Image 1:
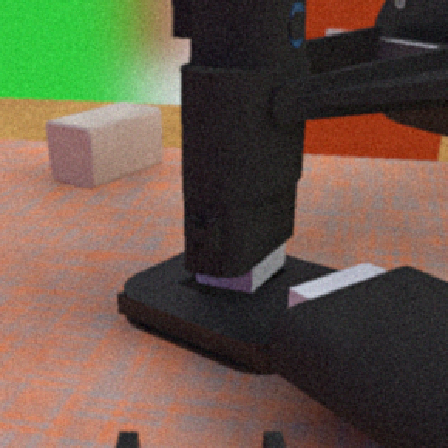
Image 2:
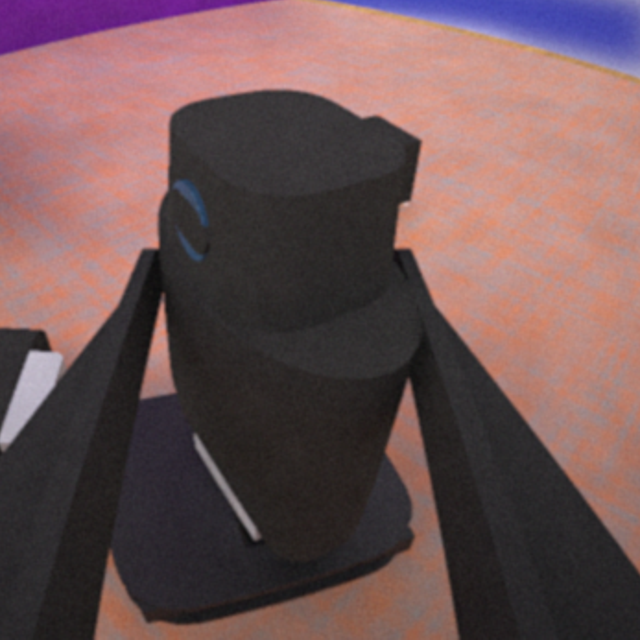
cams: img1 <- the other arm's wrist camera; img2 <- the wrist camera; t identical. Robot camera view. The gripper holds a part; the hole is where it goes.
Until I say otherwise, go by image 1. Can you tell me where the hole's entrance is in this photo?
(233, 276)
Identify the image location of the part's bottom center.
(241, 273)
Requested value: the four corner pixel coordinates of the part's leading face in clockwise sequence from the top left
(198, 282), (232, 256), (282, 265), (251, 292)
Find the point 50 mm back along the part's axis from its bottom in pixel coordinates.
(246, 121)
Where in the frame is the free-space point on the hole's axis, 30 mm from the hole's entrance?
(234, 191)
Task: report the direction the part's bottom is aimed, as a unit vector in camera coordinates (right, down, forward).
[0.00, 0.87, 0.50]
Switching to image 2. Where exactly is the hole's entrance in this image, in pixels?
(275, 478)
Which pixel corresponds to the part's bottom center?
(261, 477)
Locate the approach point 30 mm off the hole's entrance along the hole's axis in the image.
(277, 397)
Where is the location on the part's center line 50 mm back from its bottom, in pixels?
(271, 326)
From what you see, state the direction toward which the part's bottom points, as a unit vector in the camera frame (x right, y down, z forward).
[-0.05, 0.86, 0.51]
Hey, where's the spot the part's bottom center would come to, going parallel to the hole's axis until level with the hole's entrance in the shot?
(261, 482)
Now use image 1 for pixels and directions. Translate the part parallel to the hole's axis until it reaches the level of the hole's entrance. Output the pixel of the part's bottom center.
(241, 279)
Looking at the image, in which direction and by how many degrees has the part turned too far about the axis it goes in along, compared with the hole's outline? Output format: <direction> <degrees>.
counterclockwise 13
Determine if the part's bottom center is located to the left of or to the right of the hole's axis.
Right
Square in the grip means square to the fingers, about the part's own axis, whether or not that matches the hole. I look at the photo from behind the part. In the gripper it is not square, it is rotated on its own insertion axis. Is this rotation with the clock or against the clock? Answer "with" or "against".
against
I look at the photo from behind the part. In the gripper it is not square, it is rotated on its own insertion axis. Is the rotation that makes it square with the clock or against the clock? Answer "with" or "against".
with
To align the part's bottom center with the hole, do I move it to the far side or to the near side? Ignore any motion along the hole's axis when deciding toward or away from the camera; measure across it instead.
Far side
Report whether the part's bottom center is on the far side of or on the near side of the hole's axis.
Near side
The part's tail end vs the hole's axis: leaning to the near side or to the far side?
Far side
